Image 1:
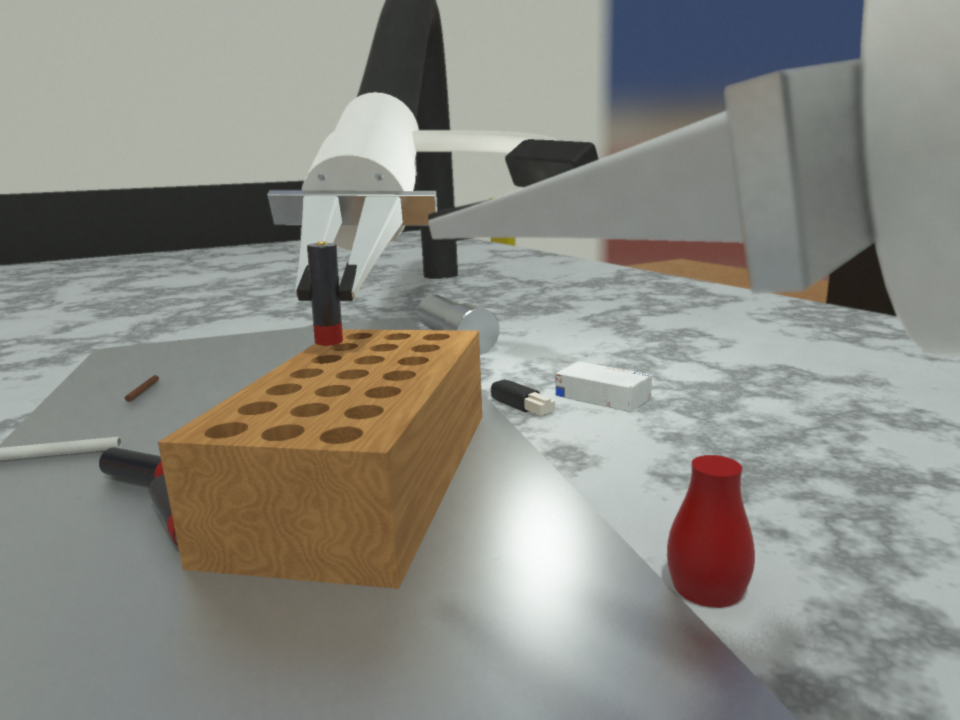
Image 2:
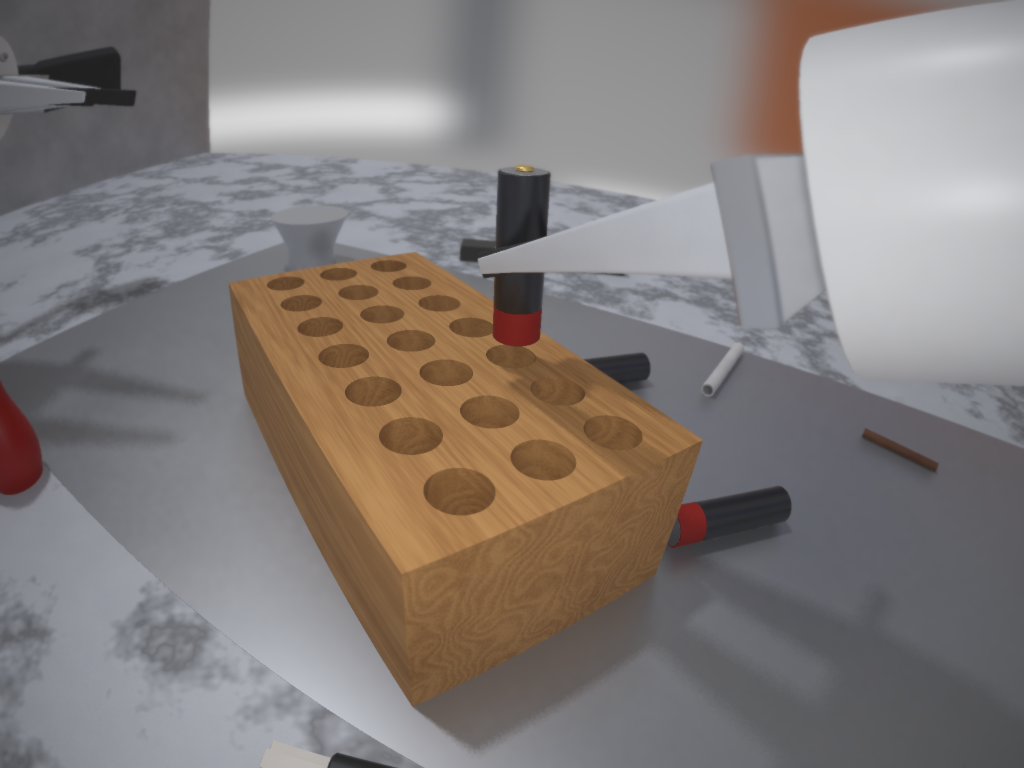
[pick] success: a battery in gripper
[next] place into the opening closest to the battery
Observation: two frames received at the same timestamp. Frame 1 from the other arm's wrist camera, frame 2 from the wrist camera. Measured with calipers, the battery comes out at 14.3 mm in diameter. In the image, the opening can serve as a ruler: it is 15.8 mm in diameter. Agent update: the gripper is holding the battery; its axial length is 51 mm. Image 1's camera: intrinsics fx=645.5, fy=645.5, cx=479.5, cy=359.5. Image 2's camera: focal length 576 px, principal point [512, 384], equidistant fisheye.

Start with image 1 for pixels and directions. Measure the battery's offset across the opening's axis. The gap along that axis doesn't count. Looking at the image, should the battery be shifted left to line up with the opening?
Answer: Yes
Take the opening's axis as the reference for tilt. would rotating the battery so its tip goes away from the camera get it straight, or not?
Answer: no
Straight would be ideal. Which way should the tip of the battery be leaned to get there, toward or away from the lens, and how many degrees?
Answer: Toward the lens, 2°
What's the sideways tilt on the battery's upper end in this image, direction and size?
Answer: Right, 2°
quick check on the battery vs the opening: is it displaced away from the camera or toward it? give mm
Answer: away from the camera, 2.2 mm
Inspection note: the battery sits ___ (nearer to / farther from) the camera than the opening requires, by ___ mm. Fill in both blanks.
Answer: Farther from, 2.2 mm
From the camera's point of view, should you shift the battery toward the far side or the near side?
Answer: The near side
